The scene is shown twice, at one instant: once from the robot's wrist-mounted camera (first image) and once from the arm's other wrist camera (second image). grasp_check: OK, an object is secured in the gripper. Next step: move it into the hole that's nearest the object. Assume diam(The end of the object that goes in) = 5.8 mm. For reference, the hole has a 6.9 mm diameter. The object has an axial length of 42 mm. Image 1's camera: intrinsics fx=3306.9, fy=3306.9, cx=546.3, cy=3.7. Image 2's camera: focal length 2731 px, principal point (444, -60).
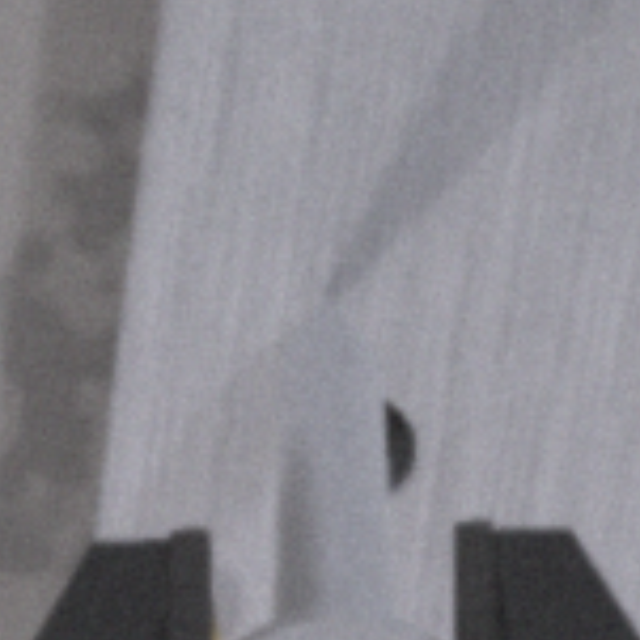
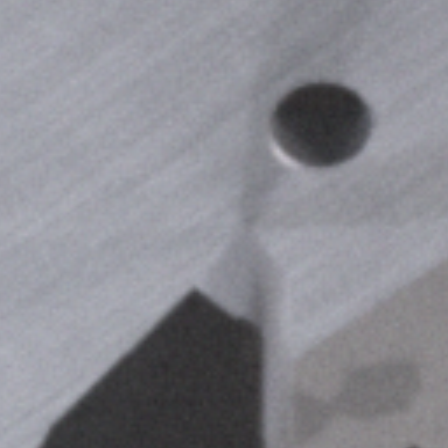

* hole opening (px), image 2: (321, 128)
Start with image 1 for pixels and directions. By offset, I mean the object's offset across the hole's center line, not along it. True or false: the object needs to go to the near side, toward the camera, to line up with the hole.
False
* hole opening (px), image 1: (356, 450)
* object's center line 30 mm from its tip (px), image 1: (333, 591)
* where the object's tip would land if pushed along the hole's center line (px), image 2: (245, 226)
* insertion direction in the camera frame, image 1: [-0.02, -0.32, 0.95]
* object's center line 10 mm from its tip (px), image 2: (245, 301)
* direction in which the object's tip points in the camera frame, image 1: [-0.07, -0.39, 0.92]
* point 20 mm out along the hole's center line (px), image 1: (342, 622)
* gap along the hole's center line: 0 mm
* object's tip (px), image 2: (245, 228)
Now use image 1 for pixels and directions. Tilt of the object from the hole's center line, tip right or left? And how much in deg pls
left, 3.5°
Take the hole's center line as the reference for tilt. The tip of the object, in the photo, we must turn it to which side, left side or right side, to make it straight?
right
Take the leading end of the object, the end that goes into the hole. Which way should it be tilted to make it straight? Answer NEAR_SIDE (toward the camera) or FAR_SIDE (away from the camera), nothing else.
FAR_SIDE
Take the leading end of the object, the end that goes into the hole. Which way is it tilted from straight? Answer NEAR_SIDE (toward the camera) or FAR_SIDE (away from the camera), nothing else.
NEAR_SIDE
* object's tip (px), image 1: (327, 300)
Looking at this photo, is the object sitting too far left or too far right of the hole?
It's sitting too far left.
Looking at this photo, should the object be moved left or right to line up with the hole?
It should be moved right.
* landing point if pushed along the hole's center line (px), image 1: (328, 299)
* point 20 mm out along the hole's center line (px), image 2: (327, 298)
